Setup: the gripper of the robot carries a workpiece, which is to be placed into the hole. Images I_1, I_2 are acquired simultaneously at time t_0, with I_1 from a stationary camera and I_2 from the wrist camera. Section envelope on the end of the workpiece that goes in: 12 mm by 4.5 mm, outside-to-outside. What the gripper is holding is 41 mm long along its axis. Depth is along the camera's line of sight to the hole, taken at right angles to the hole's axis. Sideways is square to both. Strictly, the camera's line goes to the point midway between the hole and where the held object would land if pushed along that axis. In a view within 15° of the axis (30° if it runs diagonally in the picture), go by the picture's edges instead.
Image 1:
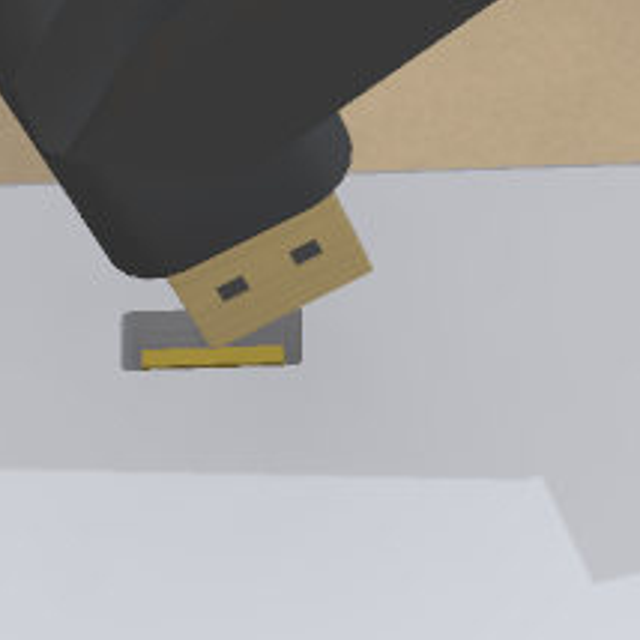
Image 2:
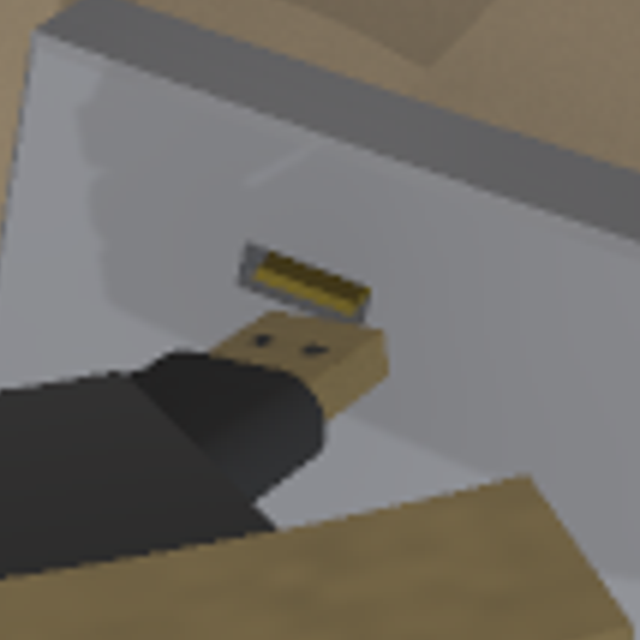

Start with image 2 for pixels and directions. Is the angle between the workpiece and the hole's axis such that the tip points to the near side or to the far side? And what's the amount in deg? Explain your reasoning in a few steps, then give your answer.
Tip at (329, 341)
10 mm back along its center line: (258, 391)
If it were straight, that would be at (285, 398)
The difference has a component of 14.0 px to the far side
At about 9.86 px/mm, that's 14.0 / 9.86 = 1.4 mm
Its tail end leans asin(1.4 / 10) = 8° that way, so its tip points to the near side
Answer: near side, 8 deg
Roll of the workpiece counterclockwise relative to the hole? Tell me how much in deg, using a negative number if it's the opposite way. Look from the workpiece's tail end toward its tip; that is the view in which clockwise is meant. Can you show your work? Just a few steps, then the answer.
Across its tip, its midline runs from (327, 318) to (332, 365)
Matched to the hole, that would run from (335, 320) to (324, 362)
So it's rolled about 20° counterclockwise
Answer: 20
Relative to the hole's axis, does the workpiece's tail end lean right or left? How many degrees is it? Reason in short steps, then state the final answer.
Tip at (329, 341)
10 mm back along its center line: (258, 391)
If it were straight, that would be at (285, 398)
The difference has a component of 24.3 px left
At about 12.22 px/mm, that's 24.3 / 12.22 = 2.0 mm
Its tail end leans asin(2.0 / 10) = 12° that way, so its tip points right
Answer: left, 12 deg
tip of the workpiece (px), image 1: (282, 287)
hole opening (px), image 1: (211, 338)
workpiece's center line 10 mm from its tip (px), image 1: (237, 211)
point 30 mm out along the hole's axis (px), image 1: (178, 66)
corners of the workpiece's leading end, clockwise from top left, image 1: (190, 302), (351, 222), (375, 272), (213, 353)
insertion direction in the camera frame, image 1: [0.02, 0.57, 0.82]
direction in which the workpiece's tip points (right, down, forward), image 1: [0.26, 0.50, 0.83]
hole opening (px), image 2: (303, 287)
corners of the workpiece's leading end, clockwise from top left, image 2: (270, 307), (386, 328), (391, 376), (276, 354)
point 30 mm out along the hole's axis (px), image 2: (153, 457)
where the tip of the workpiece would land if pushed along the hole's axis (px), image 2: (355, 309)
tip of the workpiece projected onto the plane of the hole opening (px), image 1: (287, 339)
